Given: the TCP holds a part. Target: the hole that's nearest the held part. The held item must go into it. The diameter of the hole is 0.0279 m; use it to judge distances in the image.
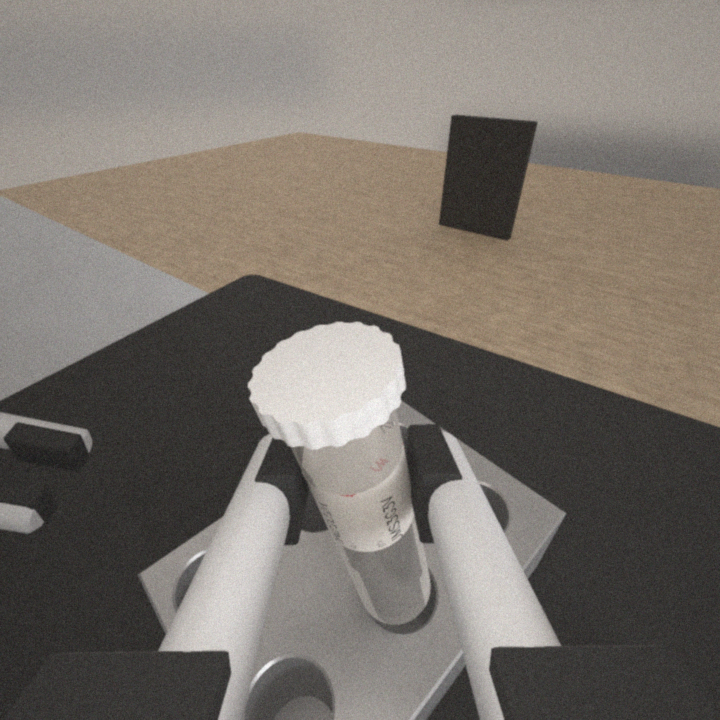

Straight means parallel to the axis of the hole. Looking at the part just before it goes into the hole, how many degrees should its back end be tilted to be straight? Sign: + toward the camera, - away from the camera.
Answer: -2°
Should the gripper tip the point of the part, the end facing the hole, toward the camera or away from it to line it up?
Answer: Toward the camera
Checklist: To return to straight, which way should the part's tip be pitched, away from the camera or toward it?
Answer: The tip should be pitched 2° toward the camera.
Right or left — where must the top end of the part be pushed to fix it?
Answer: It must be pushed to the right.
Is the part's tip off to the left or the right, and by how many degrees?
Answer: The right, 11°
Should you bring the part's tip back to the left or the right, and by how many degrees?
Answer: The left, 11°
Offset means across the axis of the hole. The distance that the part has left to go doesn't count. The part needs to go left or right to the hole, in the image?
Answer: Right
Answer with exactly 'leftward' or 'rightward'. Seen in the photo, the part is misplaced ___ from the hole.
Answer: leftward
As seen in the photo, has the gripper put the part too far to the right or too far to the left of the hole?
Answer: It has put it too far to the left.
